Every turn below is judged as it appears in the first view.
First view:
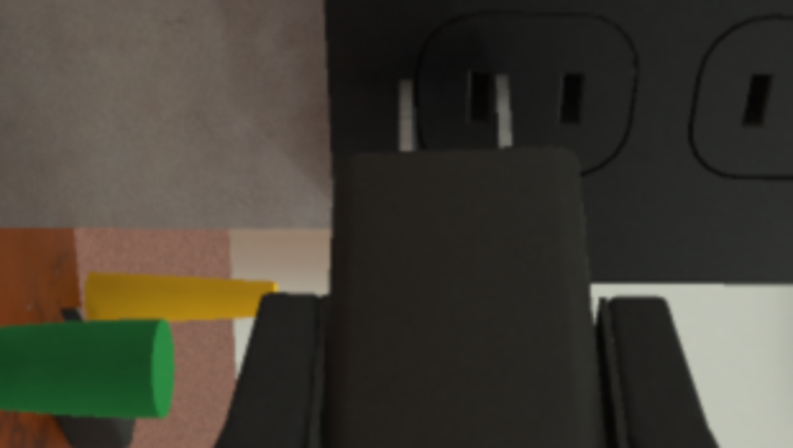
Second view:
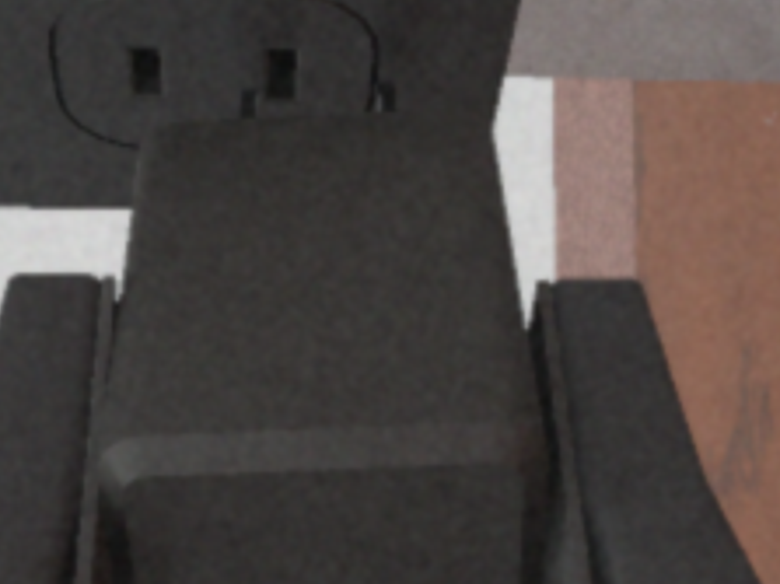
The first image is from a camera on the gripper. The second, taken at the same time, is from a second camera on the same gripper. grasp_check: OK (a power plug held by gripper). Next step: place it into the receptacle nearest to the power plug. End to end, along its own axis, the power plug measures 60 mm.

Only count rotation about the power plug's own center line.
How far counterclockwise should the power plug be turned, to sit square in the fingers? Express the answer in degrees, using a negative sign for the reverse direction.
-4.4
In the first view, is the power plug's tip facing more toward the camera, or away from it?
Away
